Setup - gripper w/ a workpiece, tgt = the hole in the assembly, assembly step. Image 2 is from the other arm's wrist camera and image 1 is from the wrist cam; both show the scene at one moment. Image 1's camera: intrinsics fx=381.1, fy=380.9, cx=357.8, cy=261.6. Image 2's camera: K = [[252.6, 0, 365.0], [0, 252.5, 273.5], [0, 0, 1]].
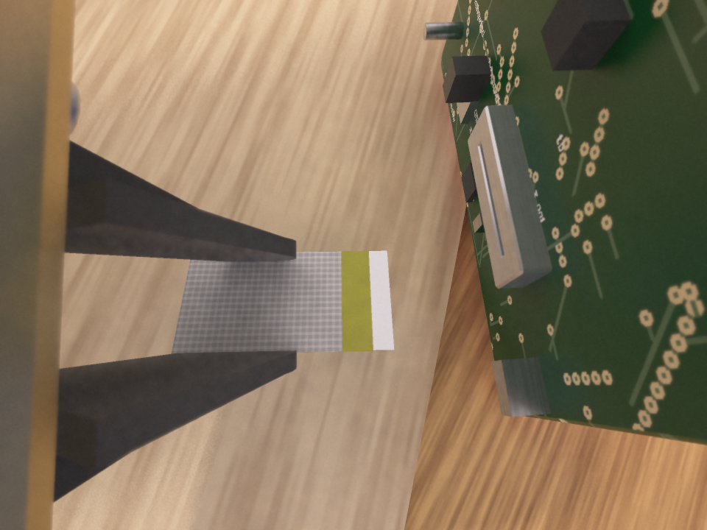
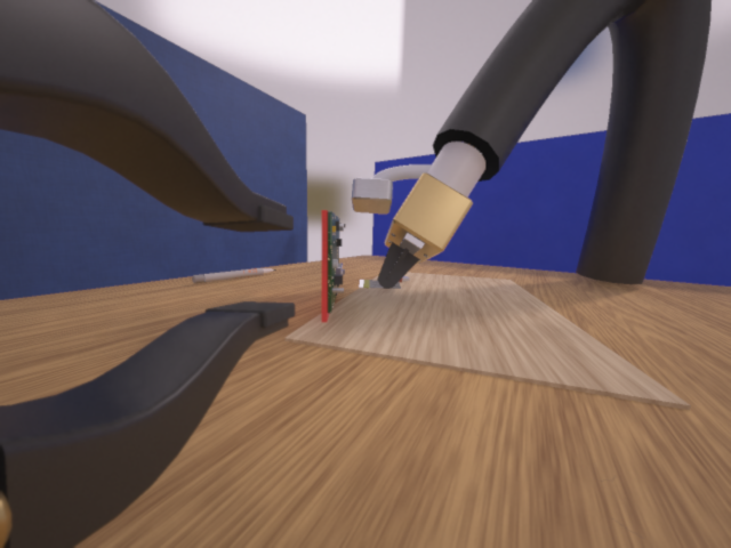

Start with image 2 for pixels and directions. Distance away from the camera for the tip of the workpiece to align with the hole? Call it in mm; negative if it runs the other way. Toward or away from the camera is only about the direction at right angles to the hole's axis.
-17

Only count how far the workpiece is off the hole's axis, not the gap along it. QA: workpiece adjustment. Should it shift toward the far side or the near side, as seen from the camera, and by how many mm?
Near side, 17 mm

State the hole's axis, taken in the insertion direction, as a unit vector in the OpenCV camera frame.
[-1.00, -0.02, -0.04]

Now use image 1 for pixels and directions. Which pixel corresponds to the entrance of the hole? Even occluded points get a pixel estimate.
(490, 197)

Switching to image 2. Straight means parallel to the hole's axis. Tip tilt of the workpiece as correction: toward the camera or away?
As correction, the tip should be tilted 3° toward the camera.

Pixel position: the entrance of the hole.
(342, 270)

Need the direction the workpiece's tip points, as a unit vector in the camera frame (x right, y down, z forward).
[-1.00, -0.03, 0.01]

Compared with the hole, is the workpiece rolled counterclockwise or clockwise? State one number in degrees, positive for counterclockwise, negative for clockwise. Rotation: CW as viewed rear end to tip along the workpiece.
10

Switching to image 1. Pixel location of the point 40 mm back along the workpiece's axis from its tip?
(193, 300)

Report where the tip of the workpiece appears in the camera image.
(390, 297)

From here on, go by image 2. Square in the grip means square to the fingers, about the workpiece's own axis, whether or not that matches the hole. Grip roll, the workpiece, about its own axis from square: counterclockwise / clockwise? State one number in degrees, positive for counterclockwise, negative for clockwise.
23

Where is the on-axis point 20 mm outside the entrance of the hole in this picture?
(362, 270)

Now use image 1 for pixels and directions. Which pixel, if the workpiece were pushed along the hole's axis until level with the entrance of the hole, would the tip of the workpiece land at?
(475, 292)

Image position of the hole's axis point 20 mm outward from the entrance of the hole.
(380, 202)

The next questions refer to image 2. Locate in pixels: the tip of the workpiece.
(359, 283)

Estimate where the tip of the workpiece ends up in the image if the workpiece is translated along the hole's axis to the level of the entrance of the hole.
(342, 283)

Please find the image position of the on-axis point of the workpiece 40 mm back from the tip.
(397, 284)

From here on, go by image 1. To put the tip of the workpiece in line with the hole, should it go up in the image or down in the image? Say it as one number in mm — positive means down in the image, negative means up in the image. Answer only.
-18
